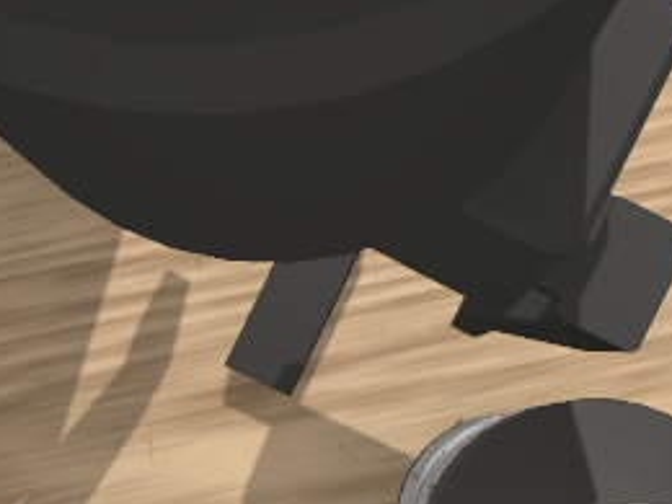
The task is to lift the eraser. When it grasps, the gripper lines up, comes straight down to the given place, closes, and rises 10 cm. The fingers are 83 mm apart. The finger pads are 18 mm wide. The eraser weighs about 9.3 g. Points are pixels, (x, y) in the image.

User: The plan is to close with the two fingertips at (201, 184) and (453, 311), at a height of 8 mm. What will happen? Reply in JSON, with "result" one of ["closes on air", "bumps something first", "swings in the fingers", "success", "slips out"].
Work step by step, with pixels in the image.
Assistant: Way in: clear.
The fingers overlap it by 3 mm from their tips.
Width at the pads: 19 mm
Once gripped, the pads press on it head-on.
Weight: about 9.3 g
Center of mass: (295, 303), 19 mm horizontally from the middle of where it's gripped
The pads can hold that.
Answer: {"result": "success"}
